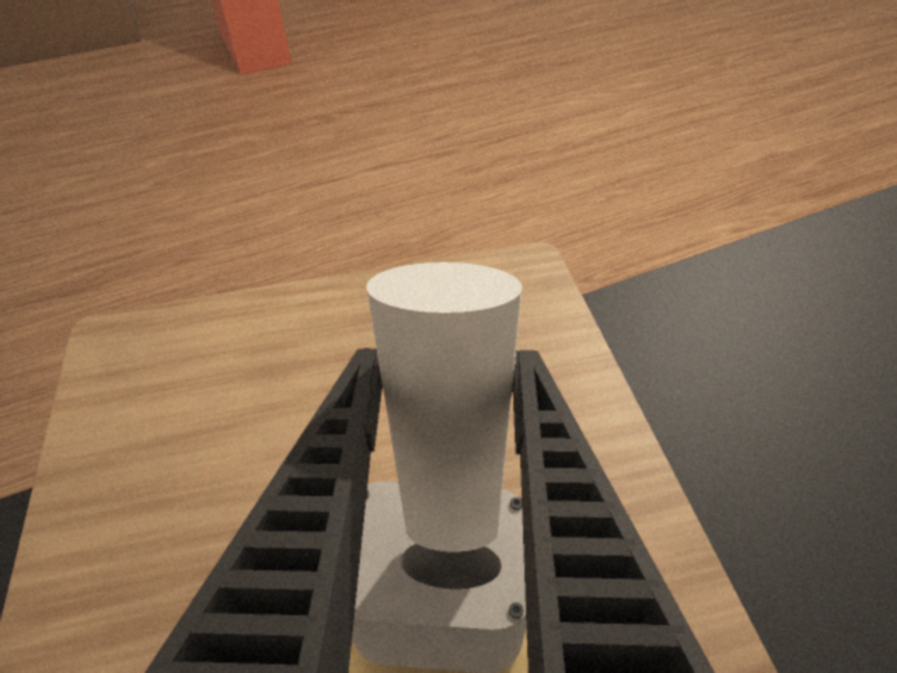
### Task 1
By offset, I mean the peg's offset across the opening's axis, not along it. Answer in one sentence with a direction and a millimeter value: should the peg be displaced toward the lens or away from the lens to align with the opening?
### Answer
It should be displaced 7 mm toward the lens.

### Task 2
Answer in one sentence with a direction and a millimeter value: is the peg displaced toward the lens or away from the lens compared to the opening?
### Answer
It is displaced 7 mm away from the lens.

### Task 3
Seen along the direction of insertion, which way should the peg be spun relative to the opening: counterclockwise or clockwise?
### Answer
It should be spun clockwise.

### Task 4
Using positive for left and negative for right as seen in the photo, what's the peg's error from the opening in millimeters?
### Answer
-1 mm

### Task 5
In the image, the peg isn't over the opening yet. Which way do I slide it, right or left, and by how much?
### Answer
Left, 1 mm

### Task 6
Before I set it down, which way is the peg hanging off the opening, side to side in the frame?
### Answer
Right
